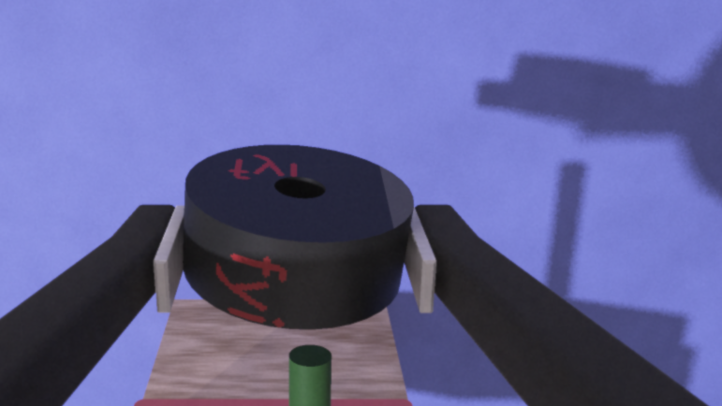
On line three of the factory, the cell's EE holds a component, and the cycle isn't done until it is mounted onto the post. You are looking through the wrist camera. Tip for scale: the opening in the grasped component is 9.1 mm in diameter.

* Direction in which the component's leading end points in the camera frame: [-0.09, 0.89, 0.46]
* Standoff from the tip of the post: 19 mm
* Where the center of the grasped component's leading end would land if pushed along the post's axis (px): (292, 355)
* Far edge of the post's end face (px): (310, 344)
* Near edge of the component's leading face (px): (289, 330)
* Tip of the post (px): (310, 355)
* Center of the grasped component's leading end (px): (292, 267)
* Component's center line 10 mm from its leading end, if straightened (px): (292, 217)
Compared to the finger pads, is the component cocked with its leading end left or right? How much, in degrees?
5° left
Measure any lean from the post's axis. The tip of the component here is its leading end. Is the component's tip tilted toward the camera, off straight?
No.
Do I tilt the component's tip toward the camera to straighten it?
Yes.
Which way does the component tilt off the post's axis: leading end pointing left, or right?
Left
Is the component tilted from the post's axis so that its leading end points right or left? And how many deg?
5° left
